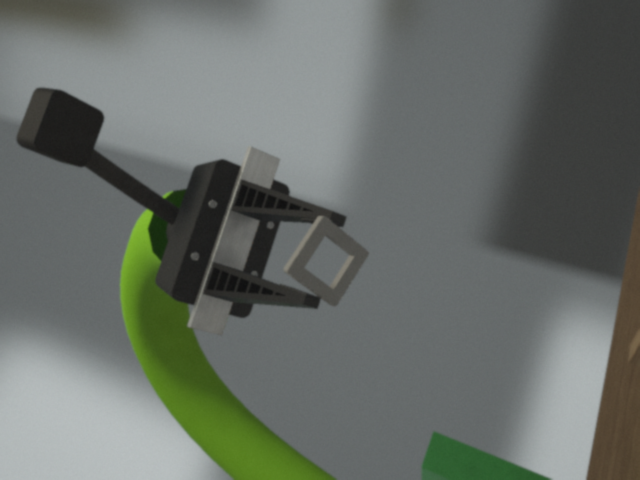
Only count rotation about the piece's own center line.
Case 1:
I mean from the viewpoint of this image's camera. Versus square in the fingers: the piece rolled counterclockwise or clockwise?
clockwise
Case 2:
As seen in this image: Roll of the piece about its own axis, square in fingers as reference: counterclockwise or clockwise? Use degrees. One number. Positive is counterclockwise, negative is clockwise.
-16.5
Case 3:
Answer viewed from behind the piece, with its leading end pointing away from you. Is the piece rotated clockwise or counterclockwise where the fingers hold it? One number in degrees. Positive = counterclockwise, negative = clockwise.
+16.5
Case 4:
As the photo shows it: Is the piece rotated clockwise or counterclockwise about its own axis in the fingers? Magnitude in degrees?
16.5° clockwise
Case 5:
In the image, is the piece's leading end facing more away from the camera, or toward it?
toward
